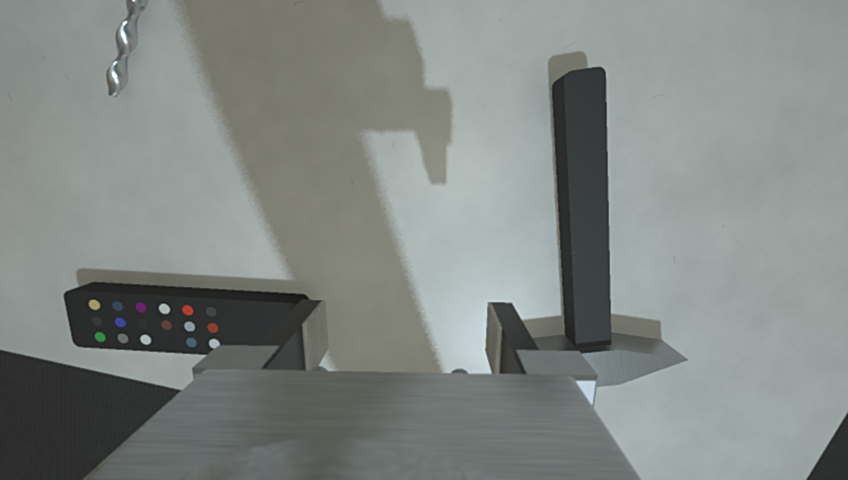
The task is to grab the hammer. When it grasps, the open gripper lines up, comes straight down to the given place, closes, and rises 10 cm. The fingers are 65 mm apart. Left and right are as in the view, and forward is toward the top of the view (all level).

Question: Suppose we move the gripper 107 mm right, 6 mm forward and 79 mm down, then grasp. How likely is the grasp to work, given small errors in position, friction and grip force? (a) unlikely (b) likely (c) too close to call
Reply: c
